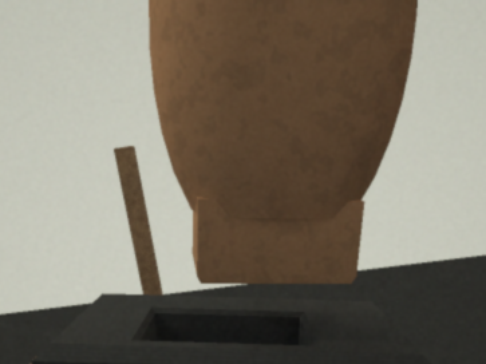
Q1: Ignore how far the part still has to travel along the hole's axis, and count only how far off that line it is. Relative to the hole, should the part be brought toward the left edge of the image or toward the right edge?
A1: It should be brought toward the left edge.
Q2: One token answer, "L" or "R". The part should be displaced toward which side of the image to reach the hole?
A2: L
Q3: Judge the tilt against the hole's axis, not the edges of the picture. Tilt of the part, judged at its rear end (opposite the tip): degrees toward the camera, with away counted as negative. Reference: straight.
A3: 3°
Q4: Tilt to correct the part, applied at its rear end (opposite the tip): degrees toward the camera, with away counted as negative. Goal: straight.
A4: -3°
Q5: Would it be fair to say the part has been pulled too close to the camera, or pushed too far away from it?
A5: pushed
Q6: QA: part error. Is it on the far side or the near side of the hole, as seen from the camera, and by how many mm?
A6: Far side, 1.6 mm
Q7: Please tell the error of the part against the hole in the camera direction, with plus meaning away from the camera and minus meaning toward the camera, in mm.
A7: +1.6 mm
